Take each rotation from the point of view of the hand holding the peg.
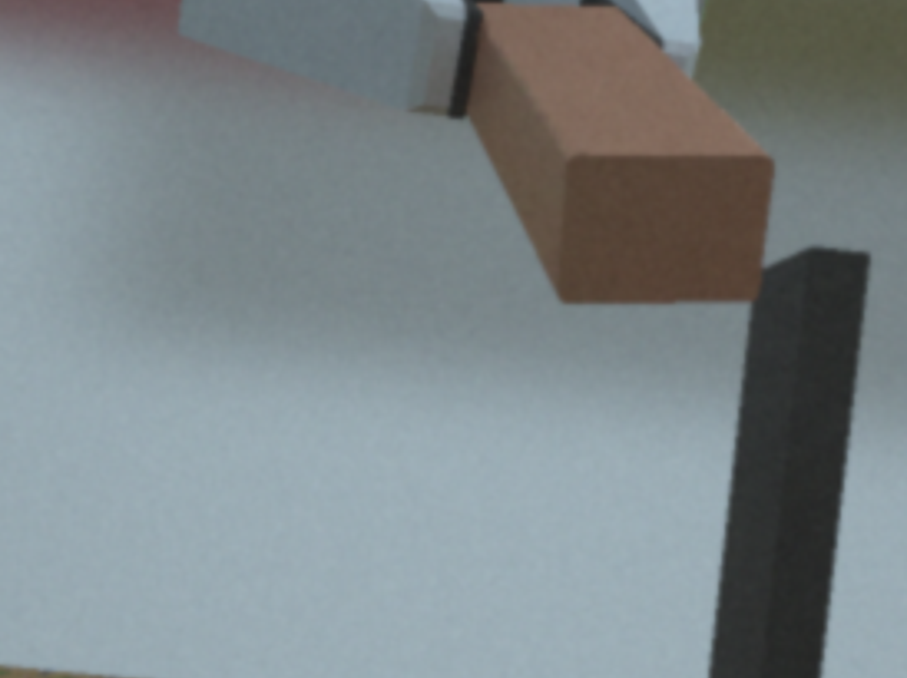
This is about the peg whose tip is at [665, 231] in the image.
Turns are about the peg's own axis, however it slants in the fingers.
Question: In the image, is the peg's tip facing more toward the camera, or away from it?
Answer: Toward

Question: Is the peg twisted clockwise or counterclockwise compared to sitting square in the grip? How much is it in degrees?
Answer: Clockwise, 8°
